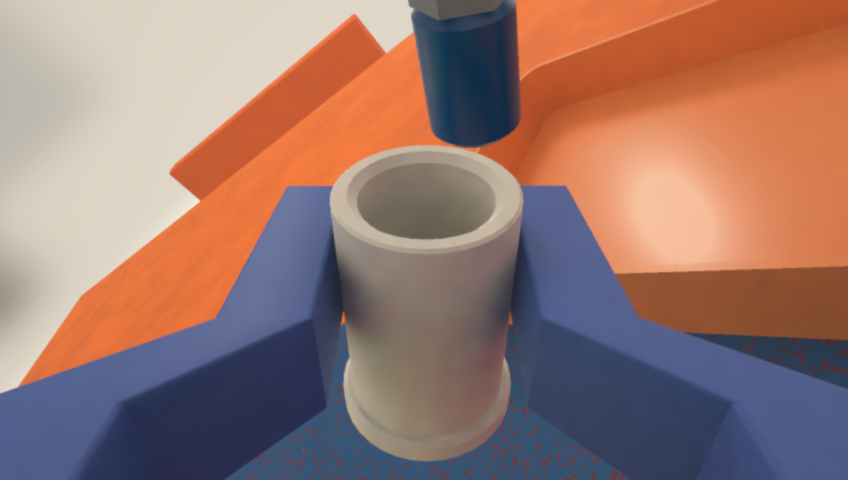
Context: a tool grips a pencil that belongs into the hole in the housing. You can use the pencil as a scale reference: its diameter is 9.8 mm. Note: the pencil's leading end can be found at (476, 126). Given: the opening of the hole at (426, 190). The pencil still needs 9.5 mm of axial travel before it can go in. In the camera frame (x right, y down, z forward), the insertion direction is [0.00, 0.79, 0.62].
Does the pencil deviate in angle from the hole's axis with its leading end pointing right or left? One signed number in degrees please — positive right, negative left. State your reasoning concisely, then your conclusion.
Leading end at (476, 126)
10 mm back along its center line: (466, 39)
If it were straight, that would be at (481, 34)
The difference has a component of 15.1 px left
At about 10.31 px/mm, that's 15.1 / 10.31 = 1.5 mm
Its rear end leans asin(1.5 / 10) = 9° that way, so its leading end points right
Answer: 9
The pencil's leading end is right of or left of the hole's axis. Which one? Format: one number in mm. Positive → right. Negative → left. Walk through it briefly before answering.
Leading end at (476, 126), hole at (426, 190)
Gap along the axis ≈ 9.5 mm
Pushed straight in, it lands at (471, 199)
Its miss has a component of 45.7 px right
Scale that way ≈ 8.32 px/mm
Offset = 45.7 / 8.32 = 5.5 mm
Answer: 5.5
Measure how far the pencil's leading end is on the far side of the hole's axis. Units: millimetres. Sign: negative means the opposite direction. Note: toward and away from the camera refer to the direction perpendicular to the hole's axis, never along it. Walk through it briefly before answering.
Leading end at (476, 126), hole at (426, 190)
Gap along the axis ≈ 9.5 mm
Pushed straight in, it lands at (471, 199)
Its miss has a component of 7.8 px toward the camera
Scale that way ≈ 4.61 px/mm
Offset = 7.8 / 4.61 = 1.7 mm
Answer: -1.7
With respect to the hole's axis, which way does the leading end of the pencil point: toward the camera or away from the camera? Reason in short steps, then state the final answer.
Leading end at (476, 126)
10 mm back along its center line: (466, 39)
If it were straight, that would be at (481, 34)
The difference has a component of 3.7 px toward the camera
At about 3.46 px/mm, that's 3.7 / 3.46 = 1.1 mm
Its rear end leans asin(1.1 / 10) = 6° that way, so its leading end points away from the camera
Answer: away
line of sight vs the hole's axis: 57 degrees
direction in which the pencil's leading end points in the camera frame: [0.16, 0.71, 0.69]
